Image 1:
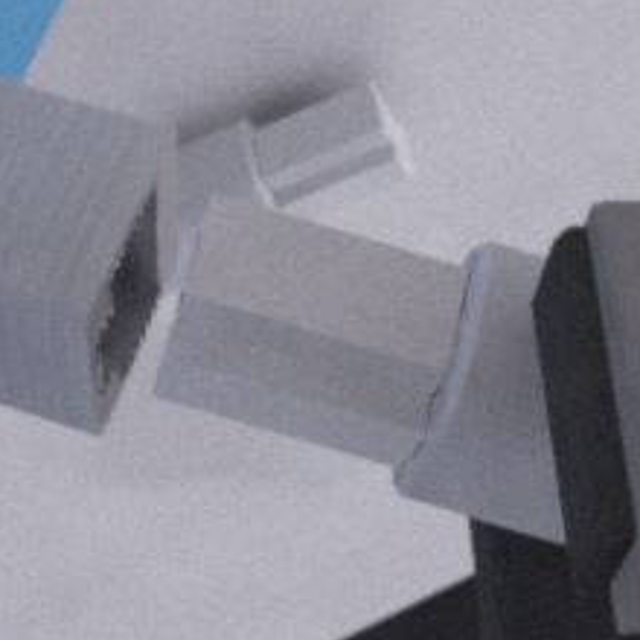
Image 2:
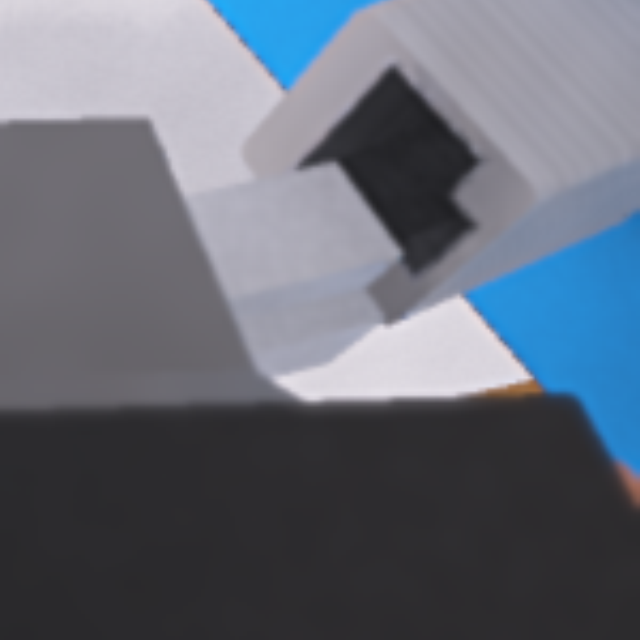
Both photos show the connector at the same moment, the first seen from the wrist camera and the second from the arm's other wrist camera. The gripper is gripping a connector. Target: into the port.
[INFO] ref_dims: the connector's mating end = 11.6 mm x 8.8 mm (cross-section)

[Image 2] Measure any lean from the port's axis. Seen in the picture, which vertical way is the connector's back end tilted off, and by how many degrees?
Up, 8°

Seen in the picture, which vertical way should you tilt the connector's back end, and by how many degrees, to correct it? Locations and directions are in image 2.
Down, 8°

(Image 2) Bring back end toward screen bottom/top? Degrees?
Toward screen bottom, 8°

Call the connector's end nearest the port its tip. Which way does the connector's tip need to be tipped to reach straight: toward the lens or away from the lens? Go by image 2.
Toward the lens, by 7°.

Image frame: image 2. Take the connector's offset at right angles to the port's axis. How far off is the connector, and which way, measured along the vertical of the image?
3.3 mm toward the bottom

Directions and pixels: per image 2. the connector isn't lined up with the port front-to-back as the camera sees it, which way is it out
back, away from the camera
